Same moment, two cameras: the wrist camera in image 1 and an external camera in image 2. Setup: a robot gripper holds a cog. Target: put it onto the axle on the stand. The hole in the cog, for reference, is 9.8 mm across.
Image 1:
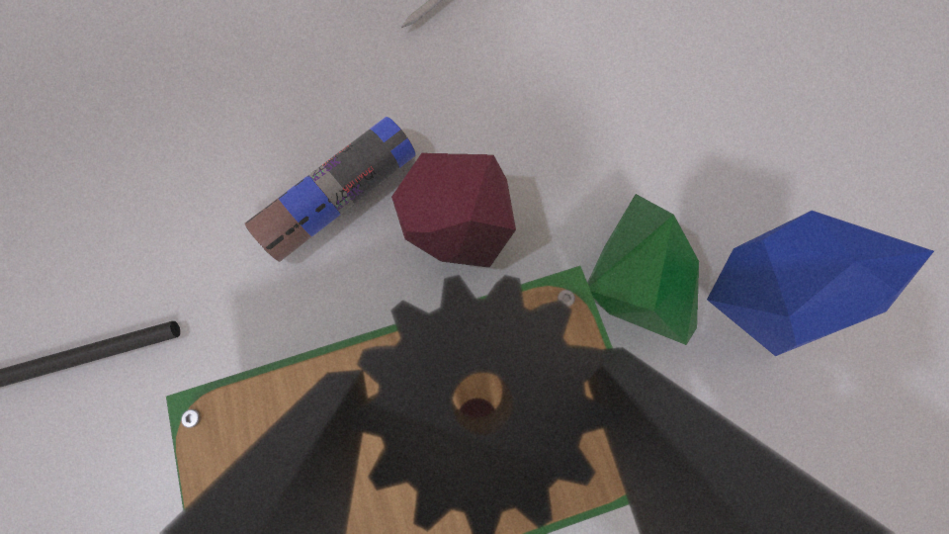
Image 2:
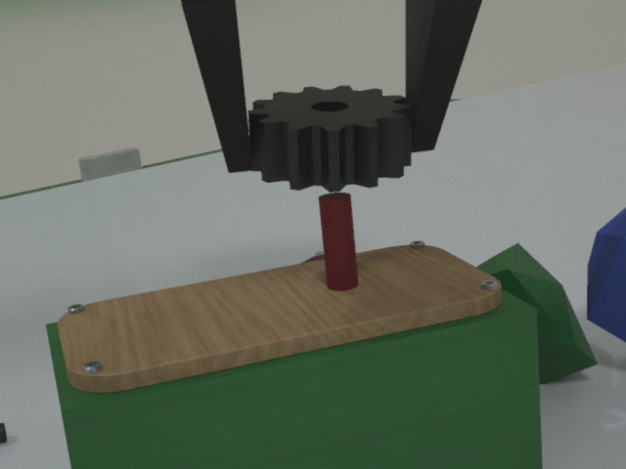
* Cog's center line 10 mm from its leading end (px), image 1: [480, 398]
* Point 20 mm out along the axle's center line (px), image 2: [327, 120]
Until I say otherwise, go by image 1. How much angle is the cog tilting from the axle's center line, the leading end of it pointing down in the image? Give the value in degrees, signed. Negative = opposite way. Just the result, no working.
-8
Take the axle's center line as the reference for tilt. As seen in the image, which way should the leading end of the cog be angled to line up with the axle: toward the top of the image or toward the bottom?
bottom
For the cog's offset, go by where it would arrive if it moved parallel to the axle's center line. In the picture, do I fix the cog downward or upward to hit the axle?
Fix it downward in the picture.
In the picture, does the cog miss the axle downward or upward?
It misses upward in the picture.
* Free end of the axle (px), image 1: [477, 419]
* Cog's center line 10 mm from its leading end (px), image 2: [330, 127]
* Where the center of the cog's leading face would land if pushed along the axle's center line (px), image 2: [333, 191]
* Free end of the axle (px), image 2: [334, 196]
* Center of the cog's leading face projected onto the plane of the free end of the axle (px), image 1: [477, 392]
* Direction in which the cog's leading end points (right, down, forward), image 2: [0.03, 0.92, 0.40]
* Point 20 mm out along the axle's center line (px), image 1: [477, 423]
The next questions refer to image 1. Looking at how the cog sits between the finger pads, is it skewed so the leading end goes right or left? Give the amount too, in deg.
3 deg left
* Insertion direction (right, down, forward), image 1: [0.01, 0.26, 0.97]
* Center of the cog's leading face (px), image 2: [331, 163]
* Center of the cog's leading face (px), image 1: [476, 391]
